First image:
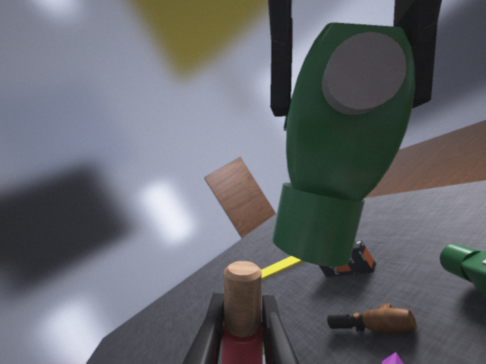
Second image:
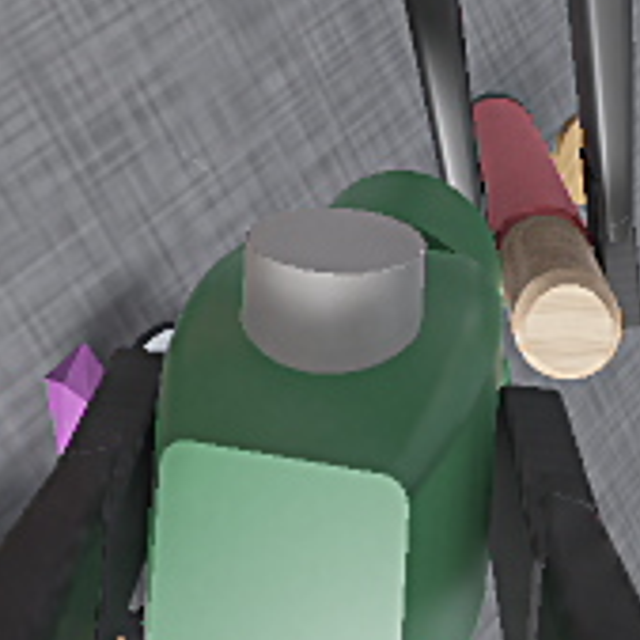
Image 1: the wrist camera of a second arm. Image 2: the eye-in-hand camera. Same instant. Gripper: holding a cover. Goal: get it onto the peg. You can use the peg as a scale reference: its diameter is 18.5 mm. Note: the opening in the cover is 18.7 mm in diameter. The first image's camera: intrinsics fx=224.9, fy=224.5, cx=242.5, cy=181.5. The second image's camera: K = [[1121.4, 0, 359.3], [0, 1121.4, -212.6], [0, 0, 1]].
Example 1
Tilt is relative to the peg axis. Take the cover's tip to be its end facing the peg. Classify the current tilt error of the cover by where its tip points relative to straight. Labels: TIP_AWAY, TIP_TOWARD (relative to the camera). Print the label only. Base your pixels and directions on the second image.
TIP_AWAY

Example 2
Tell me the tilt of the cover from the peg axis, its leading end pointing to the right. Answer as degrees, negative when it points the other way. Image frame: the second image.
+9

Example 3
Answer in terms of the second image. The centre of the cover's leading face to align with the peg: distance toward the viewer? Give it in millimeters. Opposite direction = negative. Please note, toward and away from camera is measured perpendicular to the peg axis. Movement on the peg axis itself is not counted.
-23.2

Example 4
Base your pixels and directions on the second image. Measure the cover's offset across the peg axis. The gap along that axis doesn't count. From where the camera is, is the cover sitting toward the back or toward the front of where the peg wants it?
front

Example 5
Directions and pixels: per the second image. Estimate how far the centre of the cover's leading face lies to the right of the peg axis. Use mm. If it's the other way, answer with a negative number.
-23.4

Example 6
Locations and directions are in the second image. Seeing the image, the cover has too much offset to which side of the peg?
The left
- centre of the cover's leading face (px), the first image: [309, 247]
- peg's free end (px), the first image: [242, 267]
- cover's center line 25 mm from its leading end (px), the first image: [323, 184]
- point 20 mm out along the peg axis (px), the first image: [243, 227]
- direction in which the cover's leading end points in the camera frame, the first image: [-0.17, 0.98, 0.13]
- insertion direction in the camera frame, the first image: [-0.01, 1.00, 0.09]
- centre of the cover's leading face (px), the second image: [404, 266]
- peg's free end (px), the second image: [569, 329]
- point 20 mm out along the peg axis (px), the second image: [591, 388]
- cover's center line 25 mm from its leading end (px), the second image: [376, 336]
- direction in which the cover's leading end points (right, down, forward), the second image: [0.19, 0.05, 0.98]
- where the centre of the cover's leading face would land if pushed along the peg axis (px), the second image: [402, 223]
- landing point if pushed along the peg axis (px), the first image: [307, 293]

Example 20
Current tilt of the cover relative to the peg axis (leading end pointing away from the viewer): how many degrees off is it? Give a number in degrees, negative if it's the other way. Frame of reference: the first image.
+1
